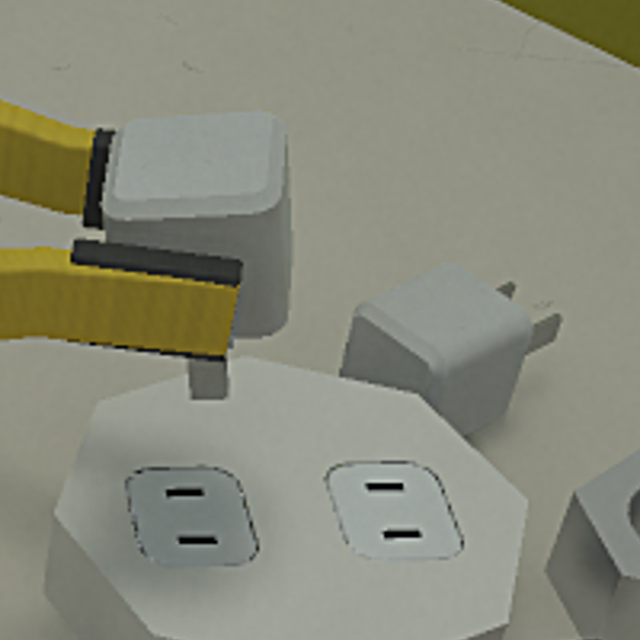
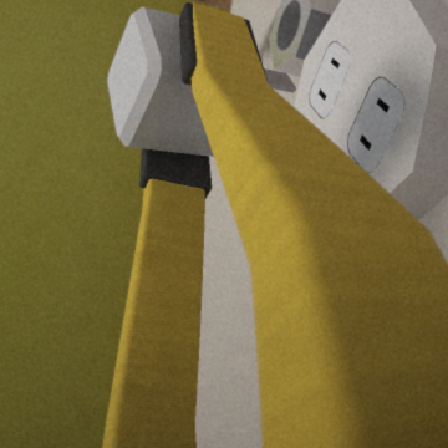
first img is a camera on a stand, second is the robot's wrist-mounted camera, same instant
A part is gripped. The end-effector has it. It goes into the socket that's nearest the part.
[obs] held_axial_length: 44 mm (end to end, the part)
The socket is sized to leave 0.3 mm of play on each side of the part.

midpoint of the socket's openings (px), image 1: [190, 515]
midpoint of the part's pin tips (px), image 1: [212, 372]
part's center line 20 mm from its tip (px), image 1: [204, 279]
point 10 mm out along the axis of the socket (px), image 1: [199, 474]
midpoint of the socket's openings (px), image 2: [374, 124]
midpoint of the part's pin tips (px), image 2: [280, 101]
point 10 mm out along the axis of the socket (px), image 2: [347, 117]
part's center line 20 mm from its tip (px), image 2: [216, 89]
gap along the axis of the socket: 33 mm
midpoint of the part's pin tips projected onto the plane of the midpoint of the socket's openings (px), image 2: [375, 125]
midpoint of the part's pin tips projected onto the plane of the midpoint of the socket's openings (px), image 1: [184, 516]

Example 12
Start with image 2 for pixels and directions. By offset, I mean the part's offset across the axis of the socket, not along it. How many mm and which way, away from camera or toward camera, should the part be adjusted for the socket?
1 mm away from the camera.

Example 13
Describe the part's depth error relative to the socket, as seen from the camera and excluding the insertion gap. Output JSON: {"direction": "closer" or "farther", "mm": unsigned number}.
{"direction": "closer", "mm": 1}

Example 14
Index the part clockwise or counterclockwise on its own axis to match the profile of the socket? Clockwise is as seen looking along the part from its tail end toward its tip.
counterclockwise

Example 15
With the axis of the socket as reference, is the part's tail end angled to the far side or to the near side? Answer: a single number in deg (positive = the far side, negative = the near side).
-13

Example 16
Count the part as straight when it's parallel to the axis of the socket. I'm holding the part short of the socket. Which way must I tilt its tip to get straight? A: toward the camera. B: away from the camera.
A
